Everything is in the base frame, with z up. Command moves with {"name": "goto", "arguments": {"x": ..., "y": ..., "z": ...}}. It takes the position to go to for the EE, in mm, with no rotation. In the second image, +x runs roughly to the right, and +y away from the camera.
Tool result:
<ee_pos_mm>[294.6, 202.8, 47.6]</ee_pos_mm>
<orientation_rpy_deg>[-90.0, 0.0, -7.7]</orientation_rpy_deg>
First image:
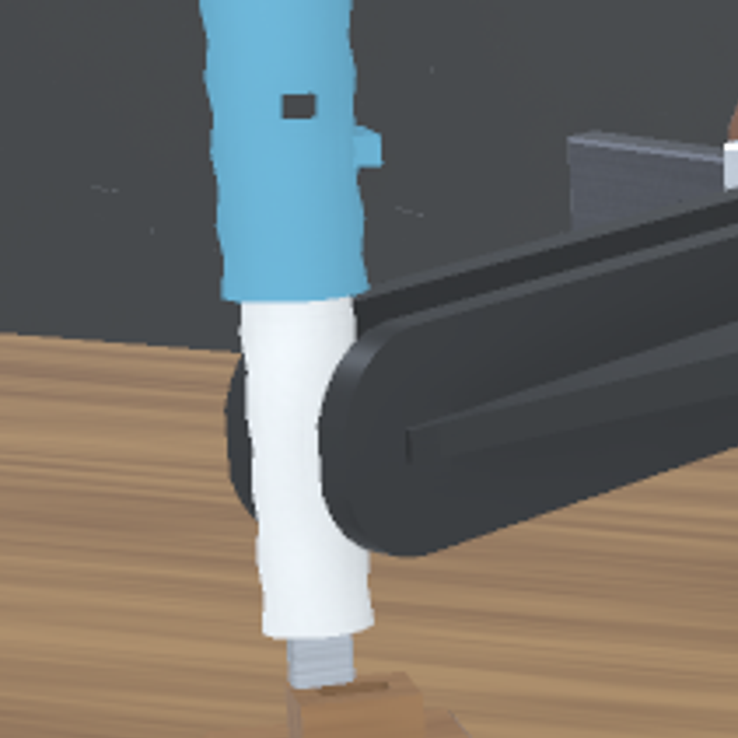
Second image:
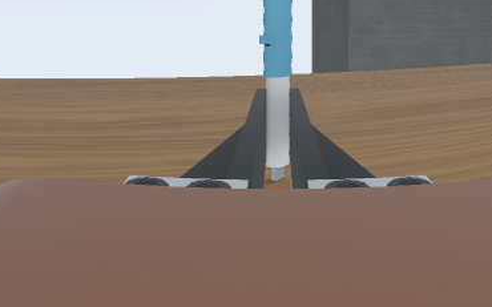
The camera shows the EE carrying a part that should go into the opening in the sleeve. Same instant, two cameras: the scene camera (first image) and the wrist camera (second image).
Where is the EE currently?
[294.6, 202.8, 47.6]
